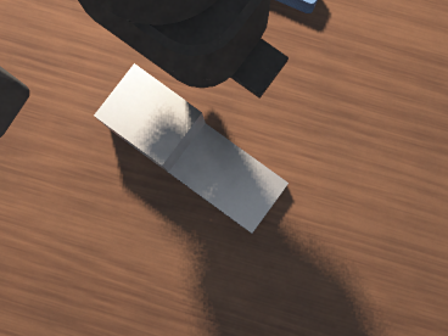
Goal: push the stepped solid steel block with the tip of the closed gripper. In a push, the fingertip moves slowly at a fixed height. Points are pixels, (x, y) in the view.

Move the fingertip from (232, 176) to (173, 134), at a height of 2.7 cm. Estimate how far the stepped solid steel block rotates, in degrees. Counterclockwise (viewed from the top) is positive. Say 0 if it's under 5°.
0
